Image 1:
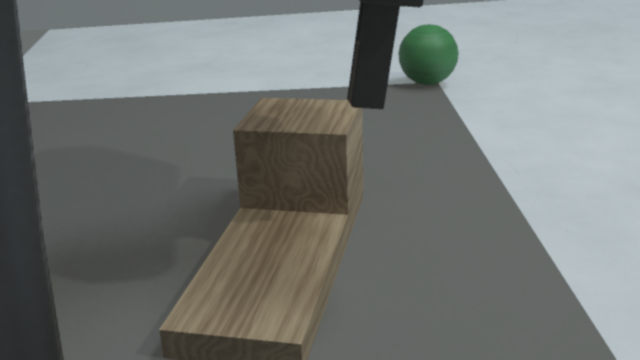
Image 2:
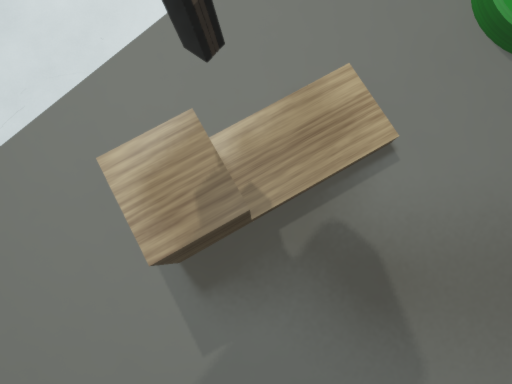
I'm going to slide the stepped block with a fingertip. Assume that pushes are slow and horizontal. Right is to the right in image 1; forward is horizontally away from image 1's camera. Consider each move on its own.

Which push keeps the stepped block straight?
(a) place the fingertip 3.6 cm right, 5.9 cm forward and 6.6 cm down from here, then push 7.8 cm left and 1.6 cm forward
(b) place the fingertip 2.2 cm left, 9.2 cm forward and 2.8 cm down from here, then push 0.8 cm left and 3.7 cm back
(b)
